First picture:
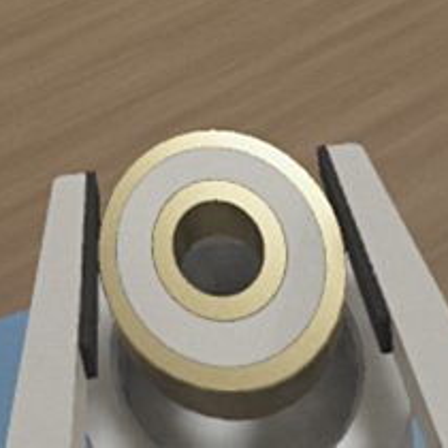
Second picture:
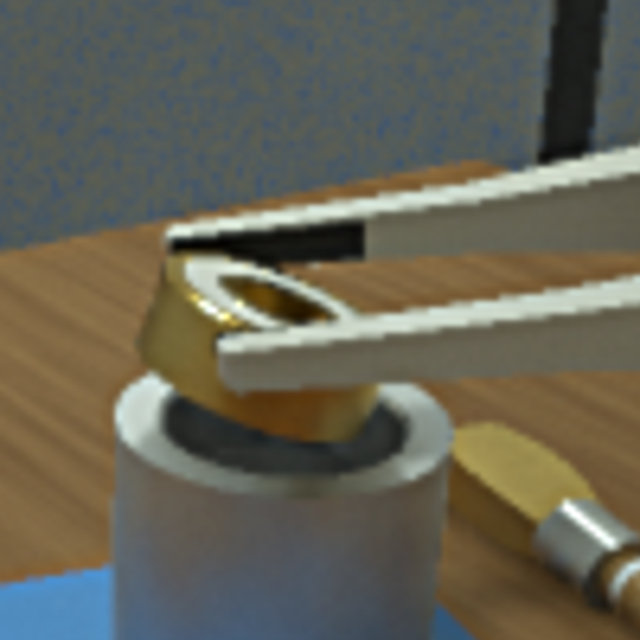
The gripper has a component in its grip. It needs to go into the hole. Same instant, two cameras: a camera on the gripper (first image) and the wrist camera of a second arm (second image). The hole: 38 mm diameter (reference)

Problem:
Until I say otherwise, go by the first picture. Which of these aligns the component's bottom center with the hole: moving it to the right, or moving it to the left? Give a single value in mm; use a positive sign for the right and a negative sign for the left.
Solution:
0.0
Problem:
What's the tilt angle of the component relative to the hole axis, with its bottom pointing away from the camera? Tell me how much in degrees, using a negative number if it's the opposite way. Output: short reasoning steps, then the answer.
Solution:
If it were straight, the component would be seen about 38° from end-on
It's seen about 20° from end-on
Its top leans 38 - 20 = 18° nearer to the camera, so its bottom points further from the camera
=> 18
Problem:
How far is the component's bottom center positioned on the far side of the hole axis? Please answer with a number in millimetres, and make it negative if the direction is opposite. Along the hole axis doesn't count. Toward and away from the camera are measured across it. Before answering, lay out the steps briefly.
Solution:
The first picture: bottom at (222, 280), hole at (232, 342)
The second picture: bottom at (250, 383), hole at (284, 419)
Let g be the gap along the axis, d the offset away from the first picture's camera, and s the offset to the right in the first picture
s ≈ 0.0 mm
In the first picture it looks 8.4 mm out along the axis: 0.57 g + 0.82 d = 8.4
In the second picture it looks 5.2 mm out along the axis: 0.91 g - 0.11 d + 0.41 s = 5.2
Solving: g = 6.4 mm, d = 5.8 mm
=> 5.8
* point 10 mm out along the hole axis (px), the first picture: (225, 298)
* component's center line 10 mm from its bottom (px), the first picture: (219, 255)
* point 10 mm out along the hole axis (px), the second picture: (288, 360)
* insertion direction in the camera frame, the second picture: [-0.07, 0.94, 0.34]
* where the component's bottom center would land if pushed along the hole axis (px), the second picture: (248, 421)
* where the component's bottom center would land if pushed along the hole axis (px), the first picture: (226, 308)
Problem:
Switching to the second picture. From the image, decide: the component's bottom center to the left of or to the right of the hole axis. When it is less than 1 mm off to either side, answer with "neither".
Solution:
left
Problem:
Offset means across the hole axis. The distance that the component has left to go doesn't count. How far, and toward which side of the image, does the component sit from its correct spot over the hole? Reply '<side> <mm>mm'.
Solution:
left 5.6mm
